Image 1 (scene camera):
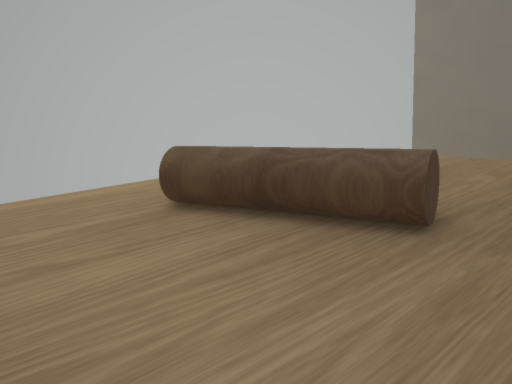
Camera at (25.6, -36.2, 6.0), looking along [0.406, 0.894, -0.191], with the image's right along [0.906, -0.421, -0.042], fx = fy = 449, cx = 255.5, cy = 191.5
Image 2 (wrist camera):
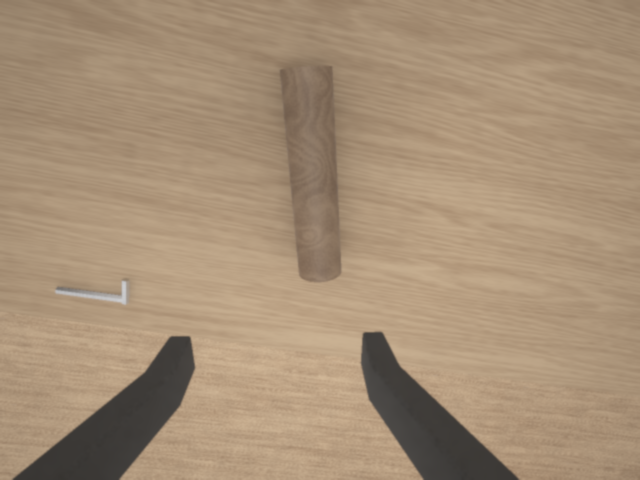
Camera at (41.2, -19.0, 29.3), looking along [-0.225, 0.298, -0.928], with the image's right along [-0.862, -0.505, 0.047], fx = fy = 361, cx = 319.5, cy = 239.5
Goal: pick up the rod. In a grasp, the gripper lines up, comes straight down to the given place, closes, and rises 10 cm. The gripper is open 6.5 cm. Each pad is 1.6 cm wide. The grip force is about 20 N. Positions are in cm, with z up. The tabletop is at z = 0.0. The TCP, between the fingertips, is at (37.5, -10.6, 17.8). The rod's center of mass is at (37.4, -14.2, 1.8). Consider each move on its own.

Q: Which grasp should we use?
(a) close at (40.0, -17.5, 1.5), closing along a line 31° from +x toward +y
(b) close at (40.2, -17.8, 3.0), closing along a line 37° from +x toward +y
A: (a)

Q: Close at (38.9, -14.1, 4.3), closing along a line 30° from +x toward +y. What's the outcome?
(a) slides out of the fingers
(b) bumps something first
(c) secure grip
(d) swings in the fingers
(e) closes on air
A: e

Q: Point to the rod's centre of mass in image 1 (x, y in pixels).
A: (285, 179)

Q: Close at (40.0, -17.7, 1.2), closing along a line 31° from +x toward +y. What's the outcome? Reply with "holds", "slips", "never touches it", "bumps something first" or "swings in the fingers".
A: holds

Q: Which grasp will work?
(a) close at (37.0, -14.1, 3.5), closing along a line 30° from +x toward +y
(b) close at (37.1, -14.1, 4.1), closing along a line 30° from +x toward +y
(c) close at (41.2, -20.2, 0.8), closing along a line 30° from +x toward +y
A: (c)

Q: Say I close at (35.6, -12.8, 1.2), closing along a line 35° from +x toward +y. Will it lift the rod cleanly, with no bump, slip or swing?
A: Yes

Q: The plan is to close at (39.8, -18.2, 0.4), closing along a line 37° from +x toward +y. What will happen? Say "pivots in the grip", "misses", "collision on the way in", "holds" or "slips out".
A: holds

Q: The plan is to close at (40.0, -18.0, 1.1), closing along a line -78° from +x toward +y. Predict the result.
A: A finger hits the rod on the way in.

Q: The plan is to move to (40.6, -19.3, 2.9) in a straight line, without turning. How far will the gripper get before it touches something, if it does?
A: All the way

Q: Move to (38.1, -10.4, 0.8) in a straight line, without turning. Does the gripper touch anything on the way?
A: Yes.

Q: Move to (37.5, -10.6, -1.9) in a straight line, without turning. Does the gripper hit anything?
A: Yes.
